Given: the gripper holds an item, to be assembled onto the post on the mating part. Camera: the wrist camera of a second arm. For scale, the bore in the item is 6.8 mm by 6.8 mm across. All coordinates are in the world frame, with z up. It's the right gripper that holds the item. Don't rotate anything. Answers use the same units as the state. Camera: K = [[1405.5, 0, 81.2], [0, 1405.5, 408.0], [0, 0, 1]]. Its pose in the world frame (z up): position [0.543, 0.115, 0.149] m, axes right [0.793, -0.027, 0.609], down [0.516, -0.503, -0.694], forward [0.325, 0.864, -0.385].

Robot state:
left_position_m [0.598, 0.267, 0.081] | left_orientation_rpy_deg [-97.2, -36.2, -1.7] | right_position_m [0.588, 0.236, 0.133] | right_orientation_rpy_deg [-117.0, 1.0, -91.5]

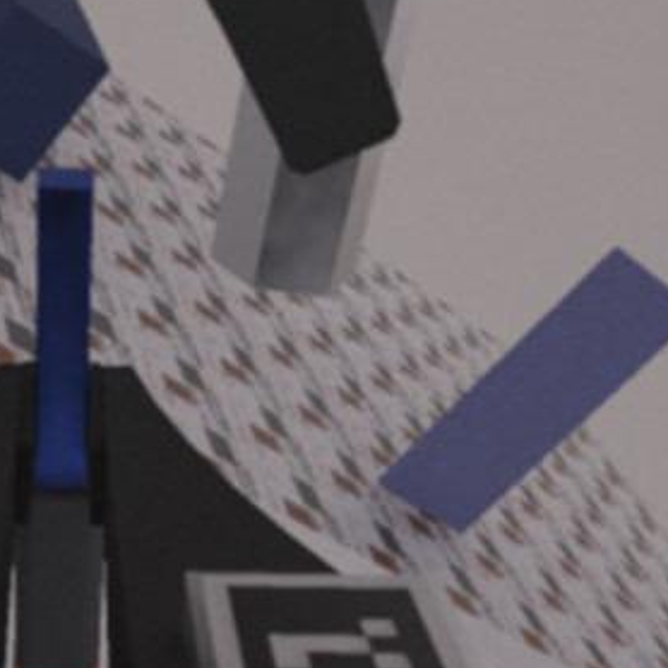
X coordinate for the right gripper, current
0.588 m
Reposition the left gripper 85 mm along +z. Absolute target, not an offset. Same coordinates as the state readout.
[0.598, 0.267, 0.166]
